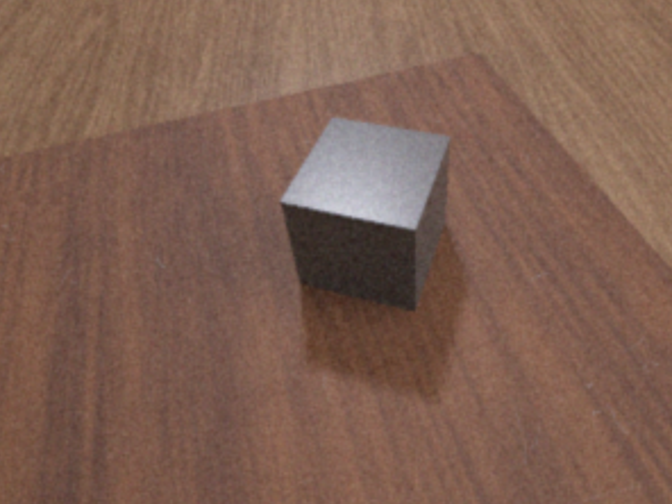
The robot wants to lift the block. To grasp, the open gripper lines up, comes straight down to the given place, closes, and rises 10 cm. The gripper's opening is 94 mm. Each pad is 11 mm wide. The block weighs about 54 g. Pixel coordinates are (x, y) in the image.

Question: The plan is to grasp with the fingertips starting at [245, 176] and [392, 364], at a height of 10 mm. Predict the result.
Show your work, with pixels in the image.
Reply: Way in: clear.
The fingers overlap it by 28 mm from their tips.
They meet a corner or a slope.
That's too steep for friction to hold.
Answer: It slips out as the fingers close.
